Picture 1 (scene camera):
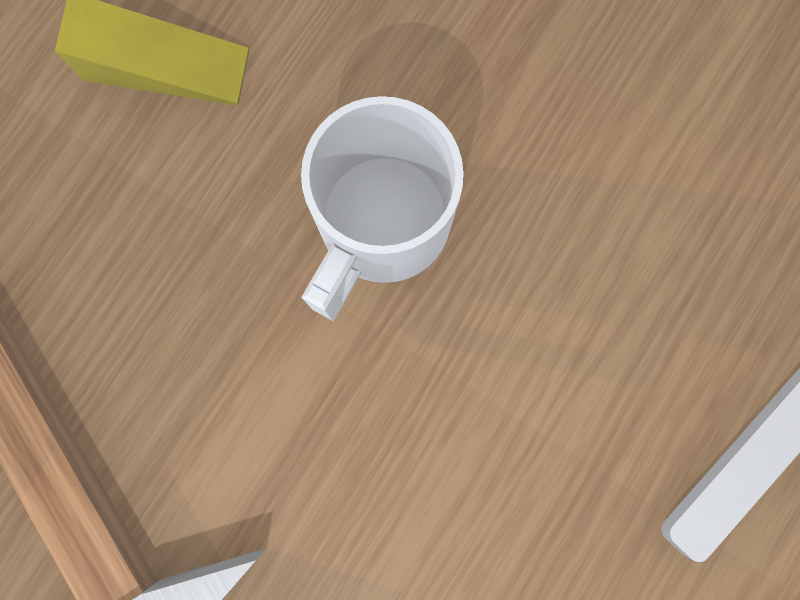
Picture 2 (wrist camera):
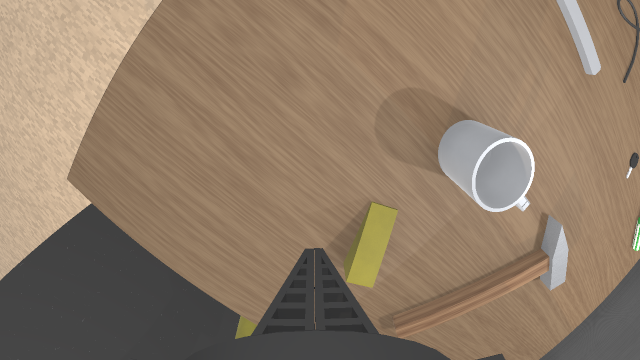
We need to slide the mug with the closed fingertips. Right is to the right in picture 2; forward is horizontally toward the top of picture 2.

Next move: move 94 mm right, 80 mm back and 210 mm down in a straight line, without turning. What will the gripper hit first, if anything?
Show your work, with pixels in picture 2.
Path of the gripper's tip: (314, 259) to (392, 209)
Height above the table: 188 mm to -23 mm
After 211 mm, a finger hits the wedge at (384, 216).
Answer: The wedge
